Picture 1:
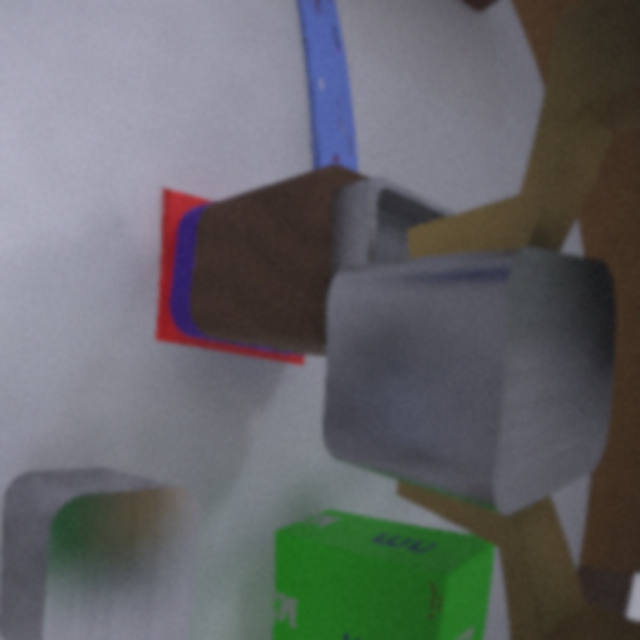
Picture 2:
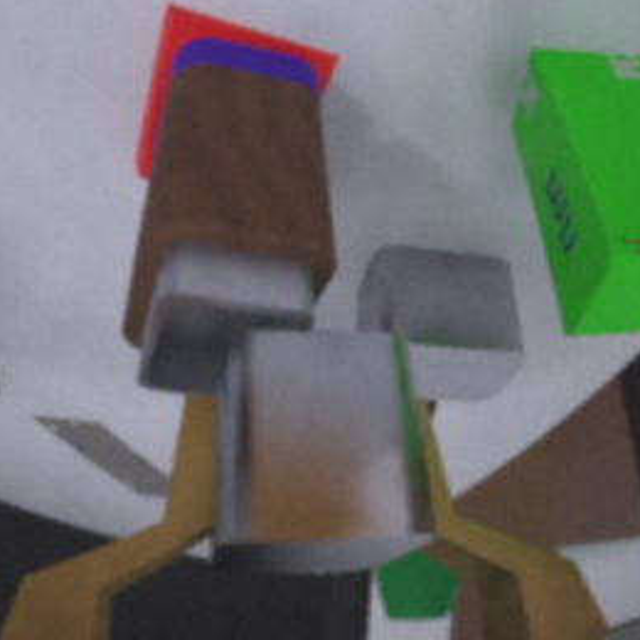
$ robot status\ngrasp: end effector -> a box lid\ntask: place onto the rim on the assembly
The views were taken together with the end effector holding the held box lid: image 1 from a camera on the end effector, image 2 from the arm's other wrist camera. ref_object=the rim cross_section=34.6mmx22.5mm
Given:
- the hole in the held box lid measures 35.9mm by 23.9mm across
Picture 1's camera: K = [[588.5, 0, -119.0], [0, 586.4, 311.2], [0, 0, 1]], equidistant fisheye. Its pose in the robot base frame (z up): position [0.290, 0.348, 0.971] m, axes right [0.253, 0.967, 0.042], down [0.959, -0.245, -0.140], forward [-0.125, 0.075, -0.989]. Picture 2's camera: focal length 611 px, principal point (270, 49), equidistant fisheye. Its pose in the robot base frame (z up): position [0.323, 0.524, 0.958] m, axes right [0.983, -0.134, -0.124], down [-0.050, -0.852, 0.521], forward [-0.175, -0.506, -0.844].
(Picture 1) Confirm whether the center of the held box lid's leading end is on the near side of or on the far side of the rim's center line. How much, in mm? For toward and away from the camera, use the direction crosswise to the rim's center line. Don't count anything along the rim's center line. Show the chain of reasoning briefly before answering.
Picture 1: leading end at (408, 359), rim at (429, 266)
Picture 2: leading end at (302, 385), rim at (216, 357)
Let g be the gap along the axis, d the offset away from picture 1's camera, and s the offset downward in picture 1
s ≈ 14.7 mm
In picture 1 it looks -4.4 mm out along the axis: 0.82 g + 0.58 d - 0.05 s = -4.4
In picture 2 it looks 4.4 mm out along the axis: 0.89 g - 0.46 d + 0.01 s = 4.4
Solving: g = 0.9 mm, d = -7.6 mm
So: 7.6 mm to the near side

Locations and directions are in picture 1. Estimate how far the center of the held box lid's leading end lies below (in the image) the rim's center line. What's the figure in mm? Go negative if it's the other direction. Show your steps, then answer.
Leading end at (408, 359), rim at (429, 266)
Gap along the axis ≈ 0.9 mm
Pushed straight on, it lands at (404, 359)
Its miss has a component of 93.1 px toward the bottom of the picture
Scale that way ≈ 6.33 px/mm
Offset = 93.1 / 6.33 = 14.7 mm
So: 14.7

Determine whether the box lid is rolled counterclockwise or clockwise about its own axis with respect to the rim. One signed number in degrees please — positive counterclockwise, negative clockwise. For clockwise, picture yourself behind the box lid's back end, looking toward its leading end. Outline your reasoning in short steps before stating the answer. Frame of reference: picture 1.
Across its leading end, its midline runs from (401, 450) to (408, 267)
Matched to the rim, that would run from (393, 450) to (416, 269)
So it's rolled about 9° counterclockwise
So: 9

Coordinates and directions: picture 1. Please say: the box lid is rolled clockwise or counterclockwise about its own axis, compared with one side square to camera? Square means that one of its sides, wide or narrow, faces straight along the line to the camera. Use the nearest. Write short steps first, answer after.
Across its leading end, its midline runs from (401, 450) to (408, 267)
Square to the camera, that would run from (396, 450) to (413, 268)
So it's rolled about 5° counterclockwise
So: Counterclockwise

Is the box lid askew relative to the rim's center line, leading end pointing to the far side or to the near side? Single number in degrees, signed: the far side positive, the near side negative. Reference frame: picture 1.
1

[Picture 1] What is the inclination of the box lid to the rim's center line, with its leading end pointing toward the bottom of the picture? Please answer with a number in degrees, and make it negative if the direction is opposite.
0
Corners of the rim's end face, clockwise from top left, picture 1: (368, 171), (477, 224), (472, 348), (363, 319)
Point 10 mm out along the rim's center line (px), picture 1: (475, 262)
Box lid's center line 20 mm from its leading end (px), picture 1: (508, 369)
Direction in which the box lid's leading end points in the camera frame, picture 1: [0.00, 0.00, 1.00]
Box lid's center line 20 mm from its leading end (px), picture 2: (307, 496)
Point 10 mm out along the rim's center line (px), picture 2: (214, 413)
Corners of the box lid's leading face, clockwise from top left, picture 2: (224, 326), (419, 330), (357, 424), (213, 421)
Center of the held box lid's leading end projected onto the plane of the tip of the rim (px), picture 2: (302, 381)
